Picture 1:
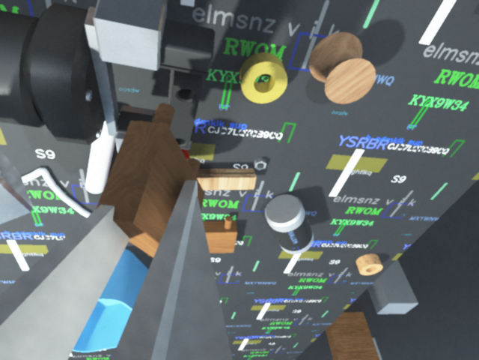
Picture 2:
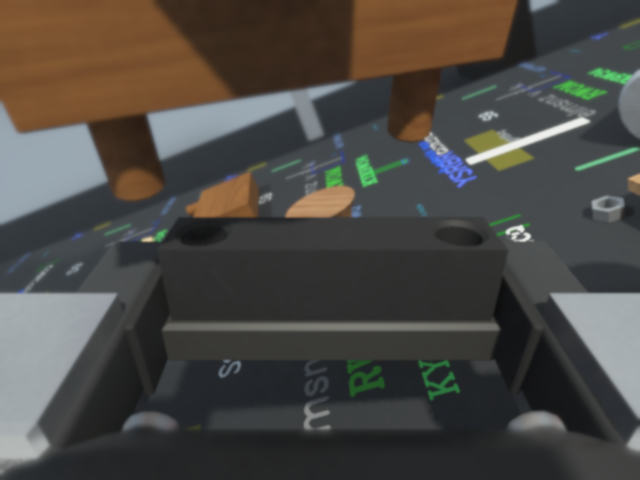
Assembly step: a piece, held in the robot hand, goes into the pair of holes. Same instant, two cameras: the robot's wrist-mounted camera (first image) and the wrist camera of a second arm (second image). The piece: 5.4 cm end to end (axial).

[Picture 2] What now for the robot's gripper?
Swing the piece's back end 12 degrees away from the camera, pivoting on its leading end. Twist it 22 degrees clockwise, as seen from its back end. Move the piece 7.6 mm right. Then guide it straight in.

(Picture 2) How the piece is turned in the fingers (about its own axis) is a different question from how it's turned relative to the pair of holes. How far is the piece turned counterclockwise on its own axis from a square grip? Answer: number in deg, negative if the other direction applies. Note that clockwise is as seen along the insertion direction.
11
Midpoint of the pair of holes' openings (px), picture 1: (182, 121)
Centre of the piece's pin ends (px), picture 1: (181, 137)
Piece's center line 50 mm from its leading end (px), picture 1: (151, 236)
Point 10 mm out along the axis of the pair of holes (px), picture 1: (181, 138)
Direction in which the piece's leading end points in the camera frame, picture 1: [0.19, -0.88, 0.43]
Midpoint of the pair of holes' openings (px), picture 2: (331, 232)
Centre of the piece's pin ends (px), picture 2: (286, 158)
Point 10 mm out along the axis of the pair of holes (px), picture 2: (332, 179)
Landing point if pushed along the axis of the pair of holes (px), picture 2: (289, 232)
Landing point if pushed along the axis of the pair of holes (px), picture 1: (183, 113)
